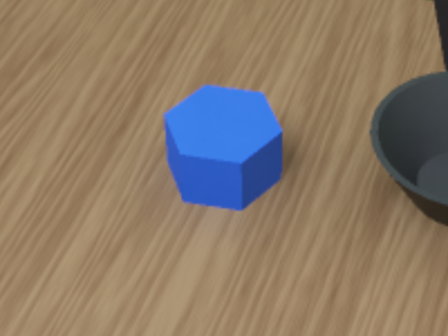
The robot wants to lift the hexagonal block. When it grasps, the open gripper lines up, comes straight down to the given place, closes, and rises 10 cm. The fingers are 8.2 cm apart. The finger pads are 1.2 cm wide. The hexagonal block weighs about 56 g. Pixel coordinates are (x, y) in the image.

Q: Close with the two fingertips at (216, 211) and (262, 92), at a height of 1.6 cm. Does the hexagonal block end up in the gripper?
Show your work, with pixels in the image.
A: Way in: clear.
The fingers overlap it by 1.4 cm from their tips.
Width at the pads: 4.8 cm
Once gripped, the pads press on it head-on.
Weight: about 56 g
Center of mass: (223, 147), 0.8 cm horizontally from the middle of where it's gripped
The pads can hold that.
Answer: Yes
